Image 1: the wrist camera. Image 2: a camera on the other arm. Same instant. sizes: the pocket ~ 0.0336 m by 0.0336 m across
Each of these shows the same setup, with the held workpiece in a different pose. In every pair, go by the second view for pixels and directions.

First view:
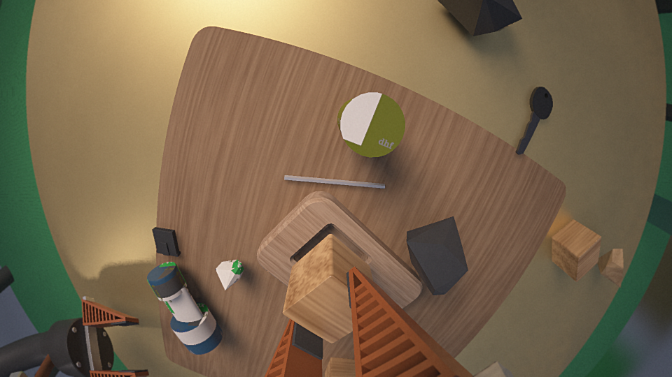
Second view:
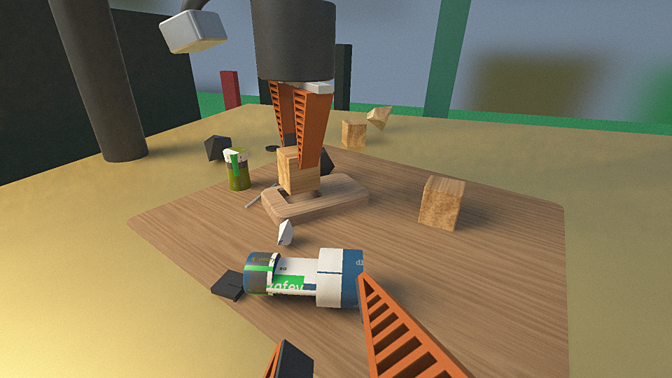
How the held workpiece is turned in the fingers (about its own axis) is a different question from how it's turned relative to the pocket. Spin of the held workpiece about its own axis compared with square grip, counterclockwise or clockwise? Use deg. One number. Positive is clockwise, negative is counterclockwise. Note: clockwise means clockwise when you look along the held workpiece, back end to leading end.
0.0

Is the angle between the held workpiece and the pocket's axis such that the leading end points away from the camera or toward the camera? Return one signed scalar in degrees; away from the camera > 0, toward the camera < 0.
0.0

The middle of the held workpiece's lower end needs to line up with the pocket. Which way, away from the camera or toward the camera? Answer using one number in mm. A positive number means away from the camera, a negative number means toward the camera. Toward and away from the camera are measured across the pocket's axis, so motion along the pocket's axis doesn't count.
0.0

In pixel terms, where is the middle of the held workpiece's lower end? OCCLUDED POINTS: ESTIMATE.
(299, 185)

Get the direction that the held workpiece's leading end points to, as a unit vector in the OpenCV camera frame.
[-0.02, 0.89, 0.46]

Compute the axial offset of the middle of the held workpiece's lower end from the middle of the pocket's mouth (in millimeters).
7.8 mm

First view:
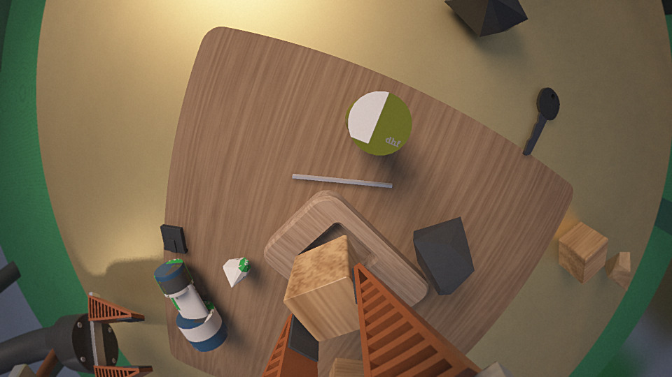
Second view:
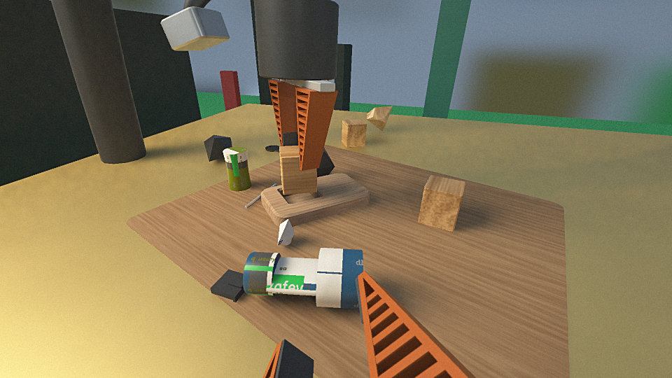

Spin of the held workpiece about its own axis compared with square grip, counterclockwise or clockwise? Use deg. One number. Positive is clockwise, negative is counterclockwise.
17.4

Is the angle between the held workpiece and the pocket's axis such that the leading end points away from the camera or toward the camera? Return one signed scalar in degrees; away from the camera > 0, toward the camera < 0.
0.0

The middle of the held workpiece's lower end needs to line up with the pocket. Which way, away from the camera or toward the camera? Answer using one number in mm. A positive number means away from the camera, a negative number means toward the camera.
2.4

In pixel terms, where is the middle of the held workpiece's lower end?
(298, 186)

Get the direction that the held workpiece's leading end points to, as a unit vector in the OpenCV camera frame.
[-0.02, 0.89, 0.46]

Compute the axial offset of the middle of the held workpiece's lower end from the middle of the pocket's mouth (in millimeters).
8.5 mm

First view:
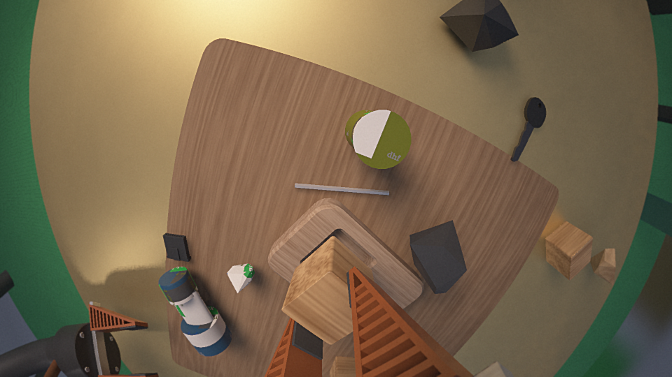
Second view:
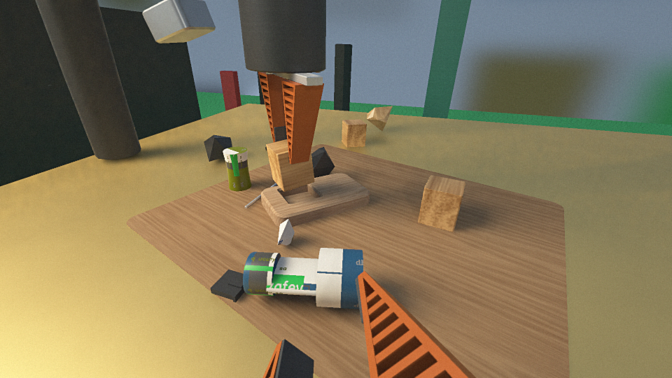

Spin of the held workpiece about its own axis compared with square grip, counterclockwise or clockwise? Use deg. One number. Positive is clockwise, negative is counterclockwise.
-0.1

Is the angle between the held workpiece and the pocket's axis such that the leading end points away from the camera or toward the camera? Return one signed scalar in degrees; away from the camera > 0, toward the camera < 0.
2.0

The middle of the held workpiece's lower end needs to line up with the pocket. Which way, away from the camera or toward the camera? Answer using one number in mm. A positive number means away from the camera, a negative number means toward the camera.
1.9

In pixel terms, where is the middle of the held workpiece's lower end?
(293, 180)

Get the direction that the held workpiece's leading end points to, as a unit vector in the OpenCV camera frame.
[0.07, 0.87, 0.50]

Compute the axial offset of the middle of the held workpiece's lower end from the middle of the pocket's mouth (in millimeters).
15.0 mm
